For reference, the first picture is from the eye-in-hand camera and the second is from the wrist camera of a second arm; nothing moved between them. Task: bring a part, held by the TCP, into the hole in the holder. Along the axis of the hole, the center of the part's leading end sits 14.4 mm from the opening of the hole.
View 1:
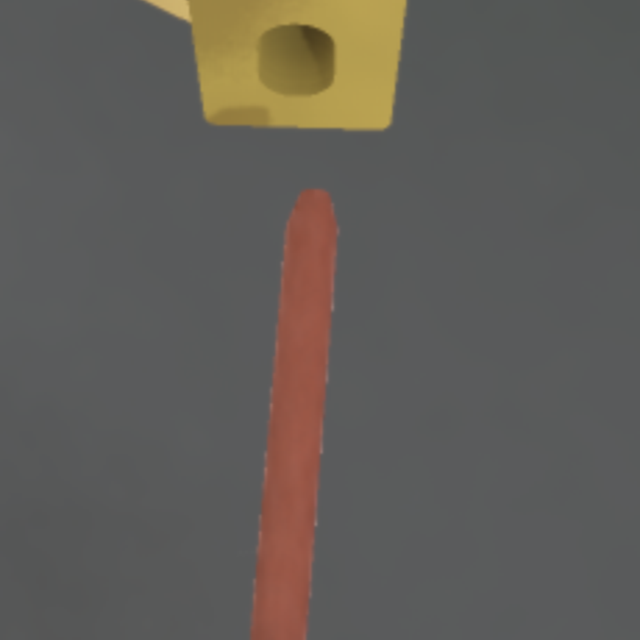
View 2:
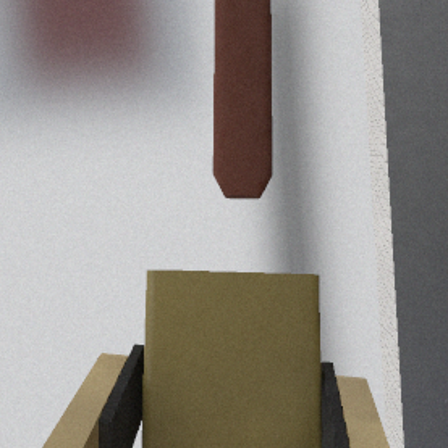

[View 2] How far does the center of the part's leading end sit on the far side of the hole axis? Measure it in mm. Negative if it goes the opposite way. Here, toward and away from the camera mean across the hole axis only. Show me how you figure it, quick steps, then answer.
View 2: leading end at (242, 197), hole at (226, 278)
View 1: leading end at (314, 203), hole at (296, 62)
Let g be the gap along the axis, d the offset away from view 2's camera, and s the offset to the right in view 2
s ≈ 2.6 mm
In view 2 it looks 14.0 mm out along the axis: 1.0 g - 0.1 d = 14.0
In view 1 it looks 3.2 mm across the axis (right is positive): 1.0 d - 0.05 s = 3.2
Solving: g = 14.3 mm, d = 3.3 mm
Final answer: 3.3
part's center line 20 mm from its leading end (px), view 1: (299, 386)
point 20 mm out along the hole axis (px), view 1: (280, 239)
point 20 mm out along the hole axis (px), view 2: (227, 160)
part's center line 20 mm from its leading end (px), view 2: (242, 87)
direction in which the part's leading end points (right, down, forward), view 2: [-0.03, 0.98, -0.21]
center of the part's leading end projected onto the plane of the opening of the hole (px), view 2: (242, 280)
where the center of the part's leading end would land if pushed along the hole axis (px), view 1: (324, 78)

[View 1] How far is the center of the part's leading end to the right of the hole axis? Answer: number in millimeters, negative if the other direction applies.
3.2

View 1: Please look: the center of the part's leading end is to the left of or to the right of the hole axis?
right
